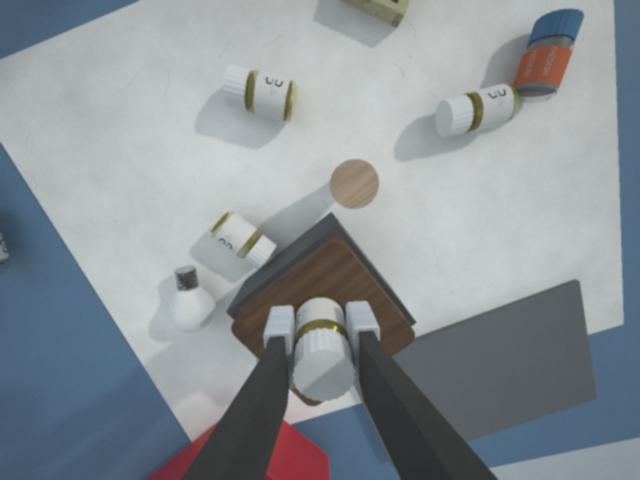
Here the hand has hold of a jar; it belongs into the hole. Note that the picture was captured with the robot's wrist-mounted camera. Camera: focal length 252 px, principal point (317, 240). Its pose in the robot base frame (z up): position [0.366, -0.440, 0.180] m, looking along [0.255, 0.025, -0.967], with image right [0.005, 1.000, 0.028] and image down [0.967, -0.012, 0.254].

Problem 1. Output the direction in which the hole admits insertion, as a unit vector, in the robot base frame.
[0.00, 0.00, -1.00]
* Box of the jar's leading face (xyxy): [300, 297, 338, 331]
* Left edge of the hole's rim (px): (294, 321)
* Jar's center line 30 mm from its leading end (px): (322, 357)
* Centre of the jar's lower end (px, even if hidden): (319, 314)
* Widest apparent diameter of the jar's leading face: 38 px
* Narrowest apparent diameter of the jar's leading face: 34 px
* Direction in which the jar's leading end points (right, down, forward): [-0.03, -0.25, 0.97]
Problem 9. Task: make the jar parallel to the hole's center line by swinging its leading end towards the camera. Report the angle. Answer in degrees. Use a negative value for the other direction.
0
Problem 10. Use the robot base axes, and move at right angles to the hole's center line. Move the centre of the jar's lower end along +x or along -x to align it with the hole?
+x
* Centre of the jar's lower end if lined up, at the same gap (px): (320, 327)
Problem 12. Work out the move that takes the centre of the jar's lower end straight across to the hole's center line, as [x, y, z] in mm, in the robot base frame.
[7.0, 0.1, 0.0]
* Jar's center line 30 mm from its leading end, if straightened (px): (322, 357)
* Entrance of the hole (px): (319, 319)
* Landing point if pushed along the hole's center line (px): (319, 307)
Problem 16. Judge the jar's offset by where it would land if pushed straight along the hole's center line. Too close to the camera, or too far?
Too close.
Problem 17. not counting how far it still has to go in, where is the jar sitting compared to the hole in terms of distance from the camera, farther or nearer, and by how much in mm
nearer, 7.0 mm
